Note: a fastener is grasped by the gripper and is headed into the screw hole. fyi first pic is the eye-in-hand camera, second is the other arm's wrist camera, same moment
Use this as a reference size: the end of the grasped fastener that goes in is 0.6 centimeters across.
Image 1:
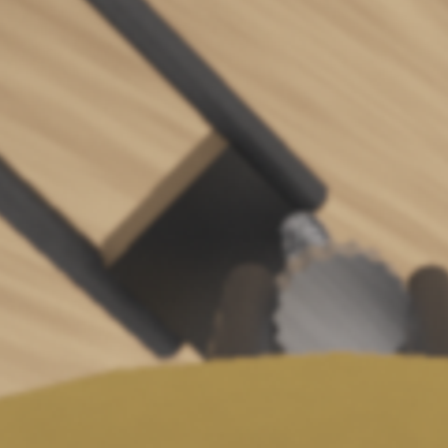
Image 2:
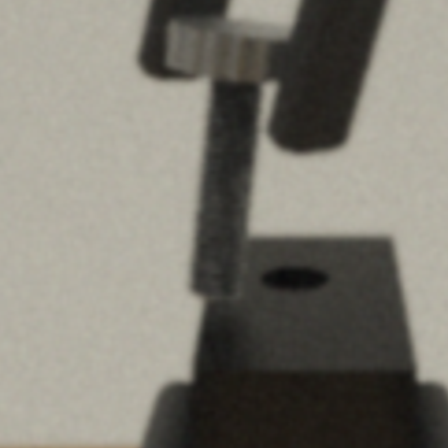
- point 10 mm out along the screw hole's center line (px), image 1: (316, 344)
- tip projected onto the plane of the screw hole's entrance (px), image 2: (215, 308)
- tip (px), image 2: (214, 292)
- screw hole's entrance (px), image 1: (301, 324)
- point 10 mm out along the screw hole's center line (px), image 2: (294, 192)

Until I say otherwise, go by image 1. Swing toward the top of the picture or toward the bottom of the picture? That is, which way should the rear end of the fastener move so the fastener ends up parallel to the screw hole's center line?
up

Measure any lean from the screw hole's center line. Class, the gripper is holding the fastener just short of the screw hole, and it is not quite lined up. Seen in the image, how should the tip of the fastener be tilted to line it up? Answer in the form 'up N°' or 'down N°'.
down 8°

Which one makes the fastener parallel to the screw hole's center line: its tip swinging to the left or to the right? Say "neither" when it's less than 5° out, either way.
neither
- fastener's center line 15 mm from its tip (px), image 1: (323, 276)
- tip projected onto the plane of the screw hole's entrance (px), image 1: (301, 232)

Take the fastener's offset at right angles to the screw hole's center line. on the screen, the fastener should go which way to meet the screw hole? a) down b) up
a

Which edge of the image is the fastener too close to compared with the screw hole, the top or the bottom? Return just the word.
top
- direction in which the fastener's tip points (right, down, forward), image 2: [-0.12, 0.91, 0.40]
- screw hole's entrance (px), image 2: (294, 278)
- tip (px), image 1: (303, 235)

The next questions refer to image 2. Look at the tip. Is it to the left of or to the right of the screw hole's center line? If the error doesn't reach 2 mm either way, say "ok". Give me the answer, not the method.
left

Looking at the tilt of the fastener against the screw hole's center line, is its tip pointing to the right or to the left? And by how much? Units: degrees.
7° left

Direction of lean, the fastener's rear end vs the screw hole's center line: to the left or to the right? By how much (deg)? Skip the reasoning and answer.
7° right
